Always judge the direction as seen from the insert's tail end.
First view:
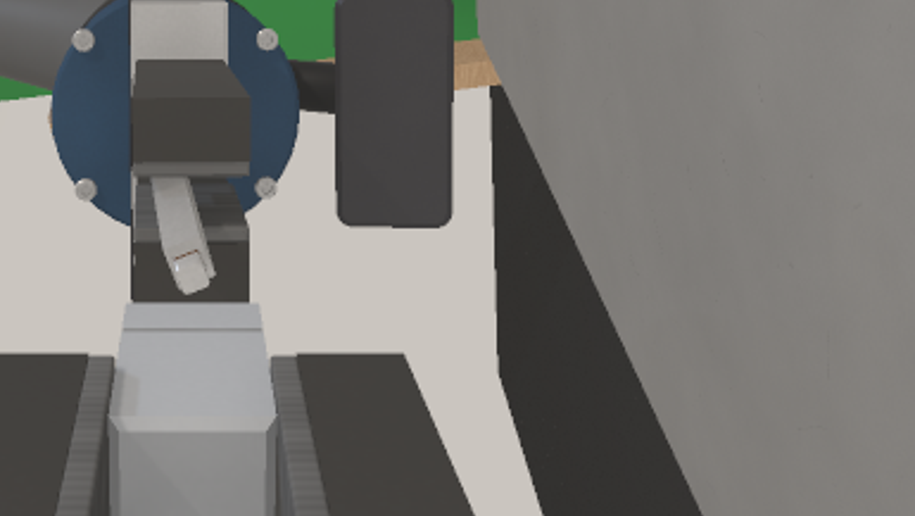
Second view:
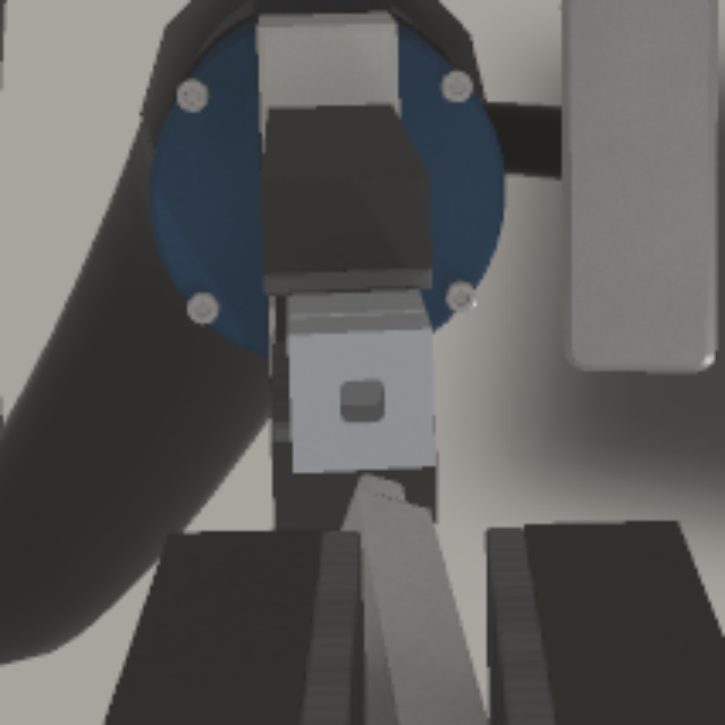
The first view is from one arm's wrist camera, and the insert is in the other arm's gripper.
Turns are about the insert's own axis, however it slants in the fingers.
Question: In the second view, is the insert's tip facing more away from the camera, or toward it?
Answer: away
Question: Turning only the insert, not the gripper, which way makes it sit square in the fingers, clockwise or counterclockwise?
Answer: counterclockwise
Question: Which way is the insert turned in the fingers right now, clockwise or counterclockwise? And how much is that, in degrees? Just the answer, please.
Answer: clockwise, 21 deg
